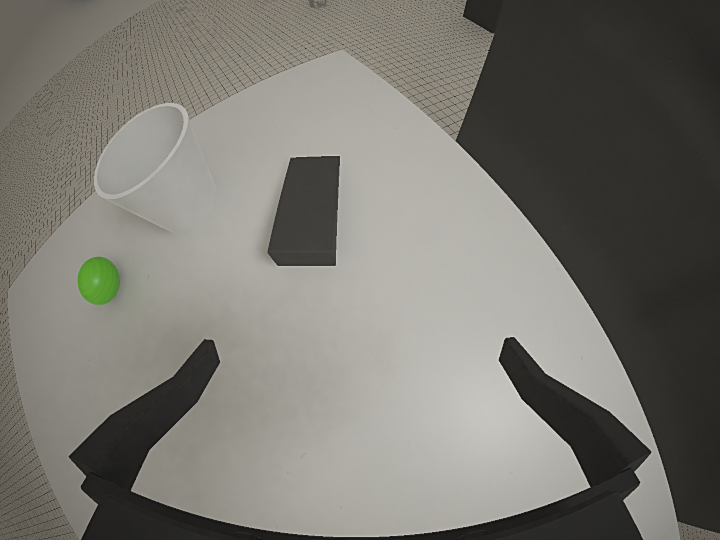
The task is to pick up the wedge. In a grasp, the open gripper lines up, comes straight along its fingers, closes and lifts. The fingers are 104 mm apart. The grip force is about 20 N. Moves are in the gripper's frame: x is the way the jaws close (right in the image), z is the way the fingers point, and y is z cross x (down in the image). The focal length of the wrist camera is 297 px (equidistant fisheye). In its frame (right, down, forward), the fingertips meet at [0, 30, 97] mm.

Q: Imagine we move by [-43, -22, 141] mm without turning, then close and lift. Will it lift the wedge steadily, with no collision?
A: Yes

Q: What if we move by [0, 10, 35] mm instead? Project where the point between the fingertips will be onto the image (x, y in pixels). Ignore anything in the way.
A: [359, 327]

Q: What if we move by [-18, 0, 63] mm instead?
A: [325, 281]

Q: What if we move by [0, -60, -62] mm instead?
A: [358, 224]

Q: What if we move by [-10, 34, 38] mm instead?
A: [339, 362]
